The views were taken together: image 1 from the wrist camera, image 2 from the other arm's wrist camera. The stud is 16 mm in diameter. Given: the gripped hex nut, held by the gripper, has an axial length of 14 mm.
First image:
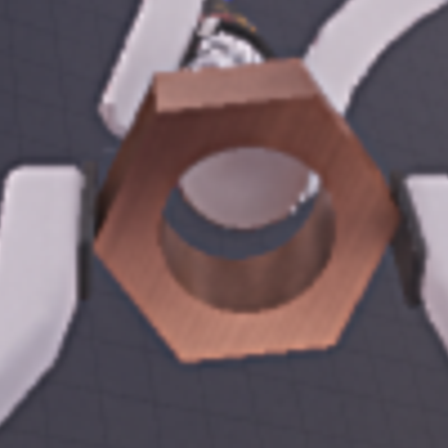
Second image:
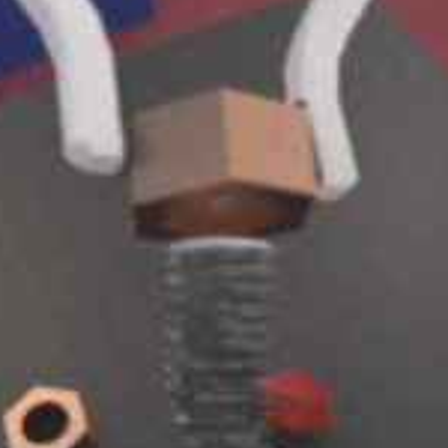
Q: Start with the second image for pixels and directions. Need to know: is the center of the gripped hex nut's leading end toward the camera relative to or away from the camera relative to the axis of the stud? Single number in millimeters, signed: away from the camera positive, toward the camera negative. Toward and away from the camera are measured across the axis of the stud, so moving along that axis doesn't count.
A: 1.8

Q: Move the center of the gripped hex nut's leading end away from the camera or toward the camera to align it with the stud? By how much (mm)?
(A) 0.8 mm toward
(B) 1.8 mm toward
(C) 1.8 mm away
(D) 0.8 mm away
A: B

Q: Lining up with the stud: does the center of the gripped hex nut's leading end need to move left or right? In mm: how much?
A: Left, 0.2 mm

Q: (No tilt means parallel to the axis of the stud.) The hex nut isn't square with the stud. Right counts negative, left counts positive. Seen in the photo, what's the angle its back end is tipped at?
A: 4°

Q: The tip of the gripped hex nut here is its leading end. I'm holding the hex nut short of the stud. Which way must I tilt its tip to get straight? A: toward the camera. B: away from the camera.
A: B

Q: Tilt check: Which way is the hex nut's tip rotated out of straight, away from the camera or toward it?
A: The tip is rotated 7° toward the camera.

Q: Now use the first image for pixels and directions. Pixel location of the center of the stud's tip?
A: (244, 161)

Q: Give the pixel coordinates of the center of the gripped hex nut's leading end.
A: (237, 184)

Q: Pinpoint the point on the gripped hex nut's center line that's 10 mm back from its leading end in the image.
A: (245, 218)

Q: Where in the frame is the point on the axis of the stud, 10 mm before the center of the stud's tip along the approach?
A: (252, 180)

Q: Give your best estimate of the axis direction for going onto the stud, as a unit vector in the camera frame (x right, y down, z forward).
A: [0.00, -0.18, 0.98]

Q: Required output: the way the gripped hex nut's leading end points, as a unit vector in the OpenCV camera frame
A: [-0.01, -0.31, 0.95]

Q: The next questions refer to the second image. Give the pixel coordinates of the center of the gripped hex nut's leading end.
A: (222, 217)

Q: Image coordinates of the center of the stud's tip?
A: (220, 247)

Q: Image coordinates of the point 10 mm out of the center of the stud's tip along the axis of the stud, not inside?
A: (220, 180)

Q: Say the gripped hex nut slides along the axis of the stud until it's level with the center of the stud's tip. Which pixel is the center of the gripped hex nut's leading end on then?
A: (222, 249)

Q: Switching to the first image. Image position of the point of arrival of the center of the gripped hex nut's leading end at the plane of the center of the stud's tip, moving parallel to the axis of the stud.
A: (234, 175)

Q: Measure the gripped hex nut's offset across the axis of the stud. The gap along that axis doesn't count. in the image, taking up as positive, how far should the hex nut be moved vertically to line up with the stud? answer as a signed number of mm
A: +1.4 mm

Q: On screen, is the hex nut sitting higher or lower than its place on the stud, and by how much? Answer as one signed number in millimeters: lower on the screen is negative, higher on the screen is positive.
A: -1.4 mm
